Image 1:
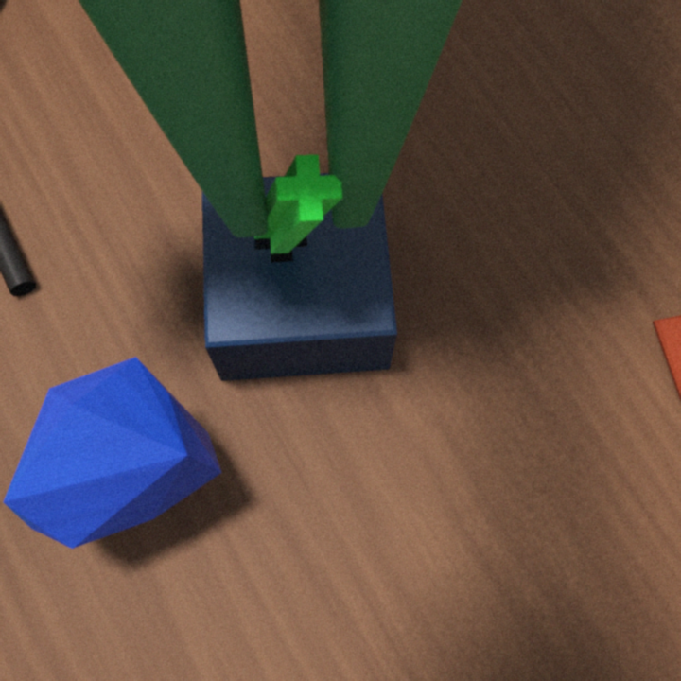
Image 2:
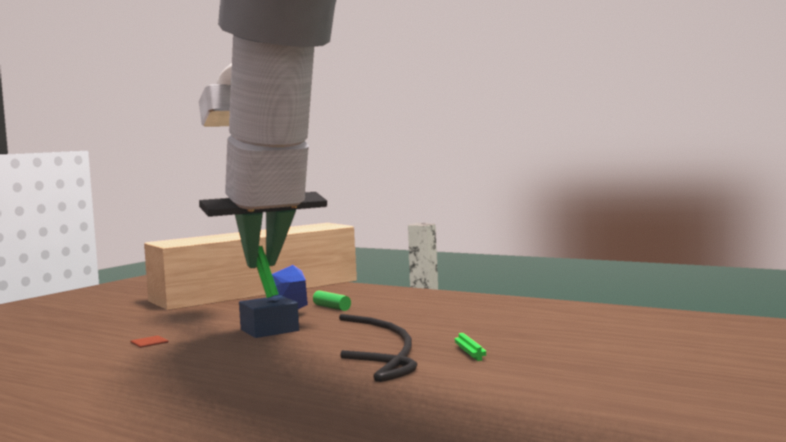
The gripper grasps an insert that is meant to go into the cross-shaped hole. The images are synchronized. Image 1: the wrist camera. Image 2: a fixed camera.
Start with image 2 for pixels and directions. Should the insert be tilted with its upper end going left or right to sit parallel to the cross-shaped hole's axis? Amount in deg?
15° right
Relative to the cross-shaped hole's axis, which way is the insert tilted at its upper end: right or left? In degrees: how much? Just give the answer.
15° left
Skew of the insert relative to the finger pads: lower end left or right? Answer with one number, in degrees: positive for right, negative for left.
9
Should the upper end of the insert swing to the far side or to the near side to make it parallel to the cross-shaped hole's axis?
Near side
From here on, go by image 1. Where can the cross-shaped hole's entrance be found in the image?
[280, 238]
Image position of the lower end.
[278, 229]
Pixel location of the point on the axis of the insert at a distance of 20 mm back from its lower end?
[291, 211]
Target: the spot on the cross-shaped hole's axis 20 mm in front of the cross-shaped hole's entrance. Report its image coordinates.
[273, 185]
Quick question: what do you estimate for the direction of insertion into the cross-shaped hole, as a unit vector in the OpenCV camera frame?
[-0.01, 0.33, 0.94]
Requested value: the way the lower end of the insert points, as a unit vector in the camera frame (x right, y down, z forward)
[-0.18, 0.01, 0.98]
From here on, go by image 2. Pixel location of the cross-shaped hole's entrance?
[272, 301]
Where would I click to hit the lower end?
[272, 296]
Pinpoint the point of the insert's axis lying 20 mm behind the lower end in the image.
[264, 271]
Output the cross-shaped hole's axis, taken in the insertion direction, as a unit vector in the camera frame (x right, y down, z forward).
[0.04, 0.99, 0.10]
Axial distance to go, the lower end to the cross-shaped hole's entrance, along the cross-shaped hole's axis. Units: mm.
4 mm
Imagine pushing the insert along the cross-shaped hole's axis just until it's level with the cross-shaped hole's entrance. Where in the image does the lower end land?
[273, 301]
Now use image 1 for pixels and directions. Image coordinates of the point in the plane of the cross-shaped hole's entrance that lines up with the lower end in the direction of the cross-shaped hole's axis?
[279, 239]
